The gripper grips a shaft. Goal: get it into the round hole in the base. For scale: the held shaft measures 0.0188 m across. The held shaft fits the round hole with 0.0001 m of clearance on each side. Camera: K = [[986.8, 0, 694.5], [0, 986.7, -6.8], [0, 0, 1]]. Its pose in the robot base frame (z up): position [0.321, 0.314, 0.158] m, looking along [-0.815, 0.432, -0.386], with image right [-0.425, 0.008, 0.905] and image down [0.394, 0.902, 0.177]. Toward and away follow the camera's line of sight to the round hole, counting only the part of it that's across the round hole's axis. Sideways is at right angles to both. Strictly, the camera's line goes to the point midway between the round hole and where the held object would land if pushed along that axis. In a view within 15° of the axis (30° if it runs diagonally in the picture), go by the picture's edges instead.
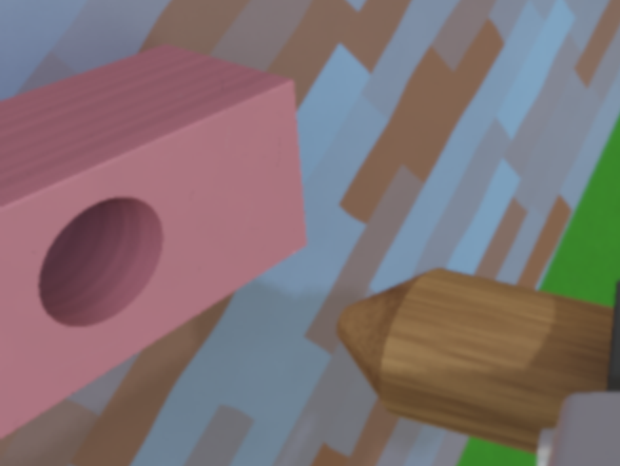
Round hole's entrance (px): (104, 261)
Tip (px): (346, 321)
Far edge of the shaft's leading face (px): (353, 325)
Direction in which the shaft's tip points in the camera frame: [-0.96, -0.14, 0.25]
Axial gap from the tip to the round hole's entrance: 40.5 mm
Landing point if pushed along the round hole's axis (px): (138, 239)
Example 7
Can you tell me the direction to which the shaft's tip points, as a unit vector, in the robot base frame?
[0.15, -0.02, -0.99]
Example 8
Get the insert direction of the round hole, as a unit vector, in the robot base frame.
[0.00, 0.00, -1.00]
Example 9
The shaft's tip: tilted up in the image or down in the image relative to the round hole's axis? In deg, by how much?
Down, 6 degrees
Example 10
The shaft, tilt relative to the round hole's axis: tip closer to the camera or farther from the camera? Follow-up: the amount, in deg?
Closer, 6 degrees
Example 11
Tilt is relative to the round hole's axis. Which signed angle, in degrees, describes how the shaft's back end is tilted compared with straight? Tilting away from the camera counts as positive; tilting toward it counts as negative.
+6°
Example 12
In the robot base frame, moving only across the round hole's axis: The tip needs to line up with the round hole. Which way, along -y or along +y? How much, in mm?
-y, 0.2 mm
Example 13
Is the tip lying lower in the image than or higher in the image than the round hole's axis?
Higher
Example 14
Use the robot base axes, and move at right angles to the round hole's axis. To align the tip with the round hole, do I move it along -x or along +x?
+x
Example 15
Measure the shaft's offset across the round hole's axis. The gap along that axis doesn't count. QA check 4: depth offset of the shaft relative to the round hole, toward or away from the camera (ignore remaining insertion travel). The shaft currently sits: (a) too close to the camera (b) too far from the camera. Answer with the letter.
b
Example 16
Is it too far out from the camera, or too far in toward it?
Too far out from the camera, 3.3 mm.
